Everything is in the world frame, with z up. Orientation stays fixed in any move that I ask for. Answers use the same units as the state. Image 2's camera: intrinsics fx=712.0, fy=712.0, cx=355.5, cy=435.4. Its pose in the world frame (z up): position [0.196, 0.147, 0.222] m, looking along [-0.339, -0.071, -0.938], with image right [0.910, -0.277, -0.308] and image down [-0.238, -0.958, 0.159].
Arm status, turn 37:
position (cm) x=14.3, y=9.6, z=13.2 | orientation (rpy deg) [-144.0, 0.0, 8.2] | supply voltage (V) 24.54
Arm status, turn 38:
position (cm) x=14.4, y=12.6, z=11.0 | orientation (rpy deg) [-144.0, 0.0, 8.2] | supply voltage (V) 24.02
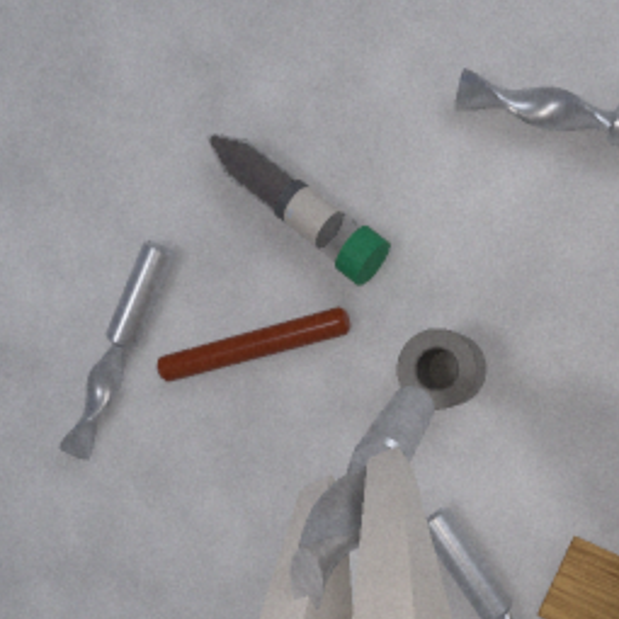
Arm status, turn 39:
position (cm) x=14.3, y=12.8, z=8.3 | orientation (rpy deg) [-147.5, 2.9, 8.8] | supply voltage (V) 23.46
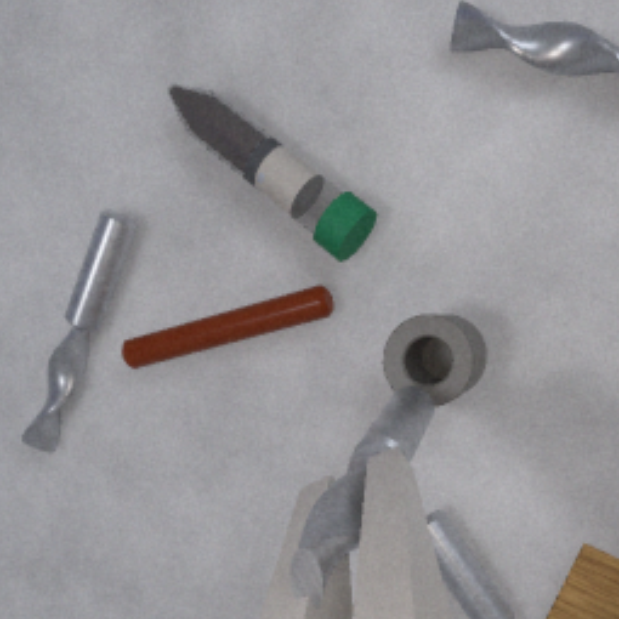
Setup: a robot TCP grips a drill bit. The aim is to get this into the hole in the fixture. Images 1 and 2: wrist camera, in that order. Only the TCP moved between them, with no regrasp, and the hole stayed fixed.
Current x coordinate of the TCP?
14.3 cm
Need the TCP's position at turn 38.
x=14.4, y=12.6, z=11.0
